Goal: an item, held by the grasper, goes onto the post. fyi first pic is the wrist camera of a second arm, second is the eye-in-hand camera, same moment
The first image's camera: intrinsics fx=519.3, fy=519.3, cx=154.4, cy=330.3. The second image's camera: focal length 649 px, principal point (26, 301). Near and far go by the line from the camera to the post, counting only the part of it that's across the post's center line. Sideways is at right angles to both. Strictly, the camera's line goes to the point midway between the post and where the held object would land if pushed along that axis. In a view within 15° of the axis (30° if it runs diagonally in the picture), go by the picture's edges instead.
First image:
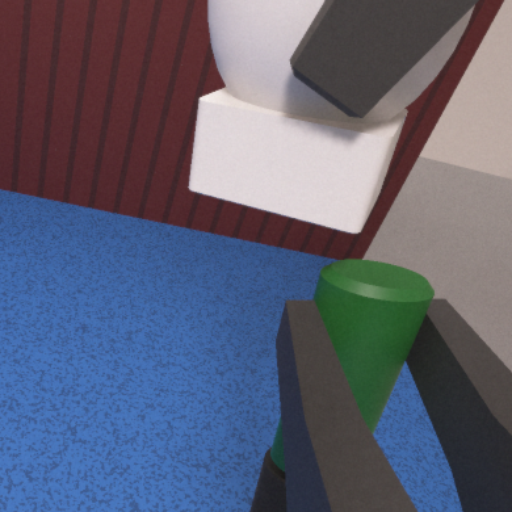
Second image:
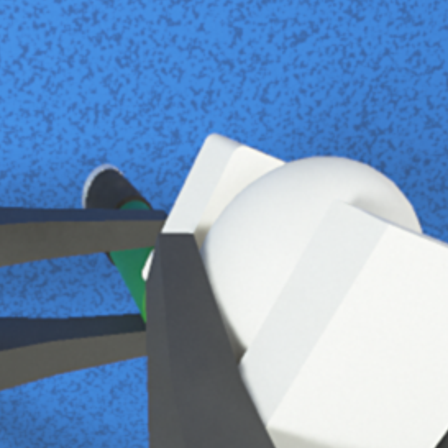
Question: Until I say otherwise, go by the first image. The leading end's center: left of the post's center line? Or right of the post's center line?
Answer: Left

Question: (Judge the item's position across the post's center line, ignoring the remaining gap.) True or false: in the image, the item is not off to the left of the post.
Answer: False

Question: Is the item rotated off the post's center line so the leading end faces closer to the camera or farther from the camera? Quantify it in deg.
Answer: Closer, 0.6°

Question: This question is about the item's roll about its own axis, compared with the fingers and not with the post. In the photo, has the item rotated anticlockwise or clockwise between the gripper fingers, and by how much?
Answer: It has rotated 19.9° clockwise between the fingers.

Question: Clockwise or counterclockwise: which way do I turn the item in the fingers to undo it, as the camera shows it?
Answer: counterclockwise

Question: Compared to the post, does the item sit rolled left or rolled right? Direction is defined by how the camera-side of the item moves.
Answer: Left

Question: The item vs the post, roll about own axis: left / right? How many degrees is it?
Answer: Left, 13.2°

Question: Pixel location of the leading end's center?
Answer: (286, 191)

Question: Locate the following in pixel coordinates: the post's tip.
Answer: (379, 273)

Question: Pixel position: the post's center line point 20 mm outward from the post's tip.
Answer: (408, 189)

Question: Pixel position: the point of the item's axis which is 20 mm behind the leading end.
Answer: (308, 96)

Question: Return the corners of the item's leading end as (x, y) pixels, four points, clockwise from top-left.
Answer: (185, 190), (231, 158), (380, 192), (358, 236)

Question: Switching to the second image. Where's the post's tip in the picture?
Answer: (175, 298)

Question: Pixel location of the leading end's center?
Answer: (226, 227)

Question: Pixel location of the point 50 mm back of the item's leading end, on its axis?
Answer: (323, 311)

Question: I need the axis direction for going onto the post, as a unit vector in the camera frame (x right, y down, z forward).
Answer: [-0.03, -0.36, 0.93]

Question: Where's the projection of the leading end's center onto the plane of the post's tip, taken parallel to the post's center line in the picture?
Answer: (208, 213)

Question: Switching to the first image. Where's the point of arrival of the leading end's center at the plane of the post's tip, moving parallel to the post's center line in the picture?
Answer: (273, 250)

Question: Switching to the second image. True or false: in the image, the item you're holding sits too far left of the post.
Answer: False

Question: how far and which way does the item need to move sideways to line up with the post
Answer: 6.6 mm left
